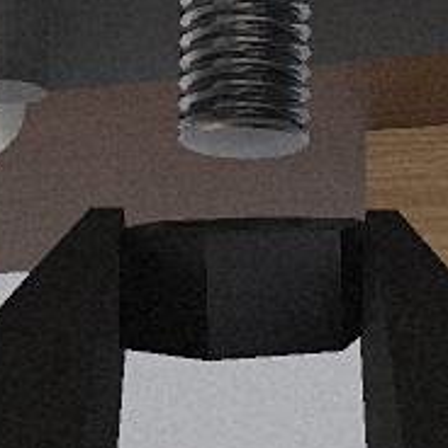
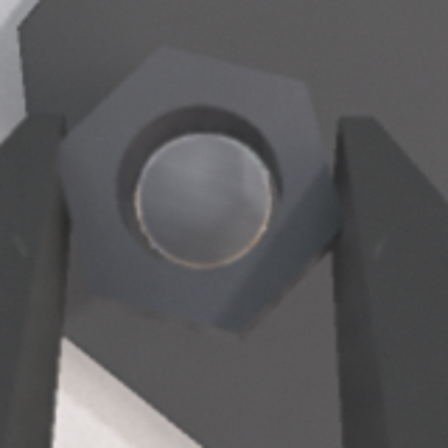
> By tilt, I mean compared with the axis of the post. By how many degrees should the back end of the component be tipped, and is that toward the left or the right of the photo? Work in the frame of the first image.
2°, toward the left.
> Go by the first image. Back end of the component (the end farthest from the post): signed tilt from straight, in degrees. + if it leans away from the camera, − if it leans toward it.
14°
